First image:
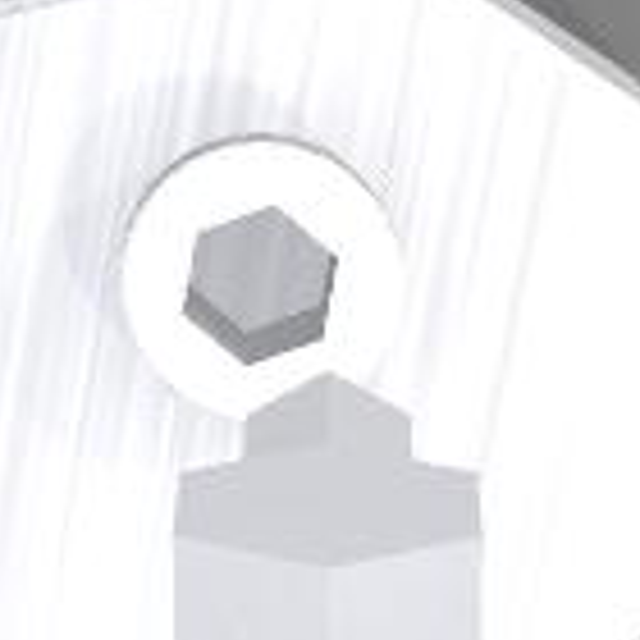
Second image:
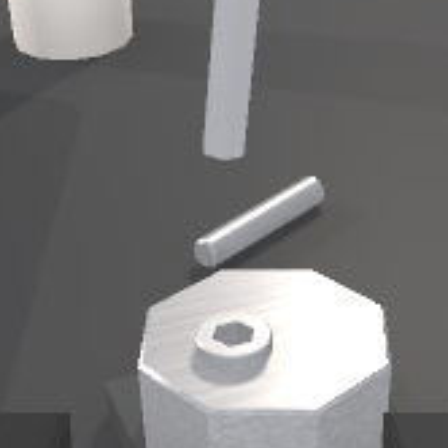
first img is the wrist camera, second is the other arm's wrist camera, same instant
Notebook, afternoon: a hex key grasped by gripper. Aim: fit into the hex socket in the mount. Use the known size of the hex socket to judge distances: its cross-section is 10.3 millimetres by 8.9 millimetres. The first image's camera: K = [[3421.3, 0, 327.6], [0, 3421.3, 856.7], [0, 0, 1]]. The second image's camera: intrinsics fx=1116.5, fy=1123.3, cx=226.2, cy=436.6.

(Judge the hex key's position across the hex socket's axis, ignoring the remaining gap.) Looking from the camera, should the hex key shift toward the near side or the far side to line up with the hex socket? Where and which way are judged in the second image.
Near side
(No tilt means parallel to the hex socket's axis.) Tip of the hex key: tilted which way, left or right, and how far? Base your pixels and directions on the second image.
7° to the left
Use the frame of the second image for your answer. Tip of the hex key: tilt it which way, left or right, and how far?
7° to the right
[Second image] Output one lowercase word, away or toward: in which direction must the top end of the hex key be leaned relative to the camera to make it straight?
toward
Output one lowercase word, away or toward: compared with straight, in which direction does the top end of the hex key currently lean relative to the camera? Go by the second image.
away
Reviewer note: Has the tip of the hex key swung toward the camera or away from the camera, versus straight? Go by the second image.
The tip has swung 2° toward the camera.
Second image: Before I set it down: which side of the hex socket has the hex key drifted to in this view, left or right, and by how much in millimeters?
Left, 1.0 millimeters
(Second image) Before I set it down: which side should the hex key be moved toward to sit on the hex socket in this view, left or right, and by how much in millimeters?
Right, 1.0 millimeters
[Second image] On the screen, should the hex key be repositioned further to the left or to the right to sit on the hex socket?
It should be repositioned further to the right.
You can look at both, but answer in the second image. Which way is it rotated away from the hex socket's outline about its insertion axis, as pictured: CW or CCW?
CCW
